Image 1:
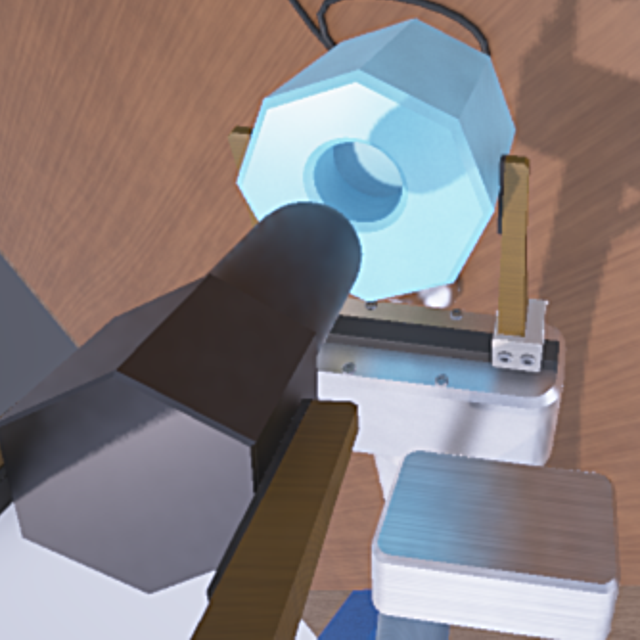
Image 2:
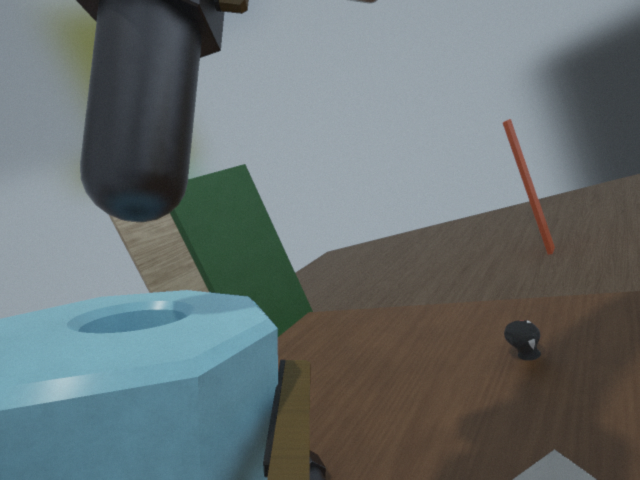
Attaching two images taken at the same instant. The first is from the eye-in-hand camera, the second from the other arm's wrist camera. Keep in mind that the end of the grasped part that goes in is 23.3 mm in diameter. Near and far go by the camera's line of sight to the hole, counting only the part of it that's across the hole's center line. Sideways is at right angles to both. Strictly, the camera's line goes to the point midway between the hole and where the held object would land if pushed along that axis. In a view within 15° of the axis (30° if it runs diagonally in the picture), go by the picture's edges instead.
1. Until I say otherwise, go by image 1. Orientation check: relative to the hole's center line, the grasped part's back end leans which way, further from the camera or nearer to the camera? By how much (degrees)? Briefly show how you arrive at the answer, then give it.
If it were straight, the grasped part would be seen about 38° from end-on
It's seen about 30° from end-on
Its back end leans 38 - 30 = 8° nearer to the camera, so its leading end points further from the camera
=> Nearer, 8°
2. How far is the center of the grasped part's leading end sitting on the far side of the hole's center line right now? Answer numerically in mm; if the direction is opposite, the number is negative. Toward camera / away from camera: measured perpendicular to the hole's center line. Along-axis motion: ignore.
0.0
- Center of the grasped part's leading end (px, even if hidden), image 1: (321, 233)
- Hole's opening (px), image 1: (355, 186)
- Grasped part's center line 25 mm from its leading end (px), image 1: (281, 289)
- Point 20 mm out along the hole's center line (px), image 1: (327, 226)
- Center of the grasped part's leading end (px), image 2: (132, 221)
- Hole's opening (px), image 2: (136, 314)
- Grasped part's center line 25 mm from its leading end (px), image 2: (143, 122)
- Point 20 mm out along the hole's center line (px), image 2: (133, 234)
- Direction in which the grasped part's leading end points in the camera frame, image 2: [-0.07, 1.00, -0.06]
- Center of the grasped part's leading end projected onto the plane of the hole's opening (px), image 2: (135, 314)
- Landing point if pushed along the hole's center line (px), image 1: (355, 186)
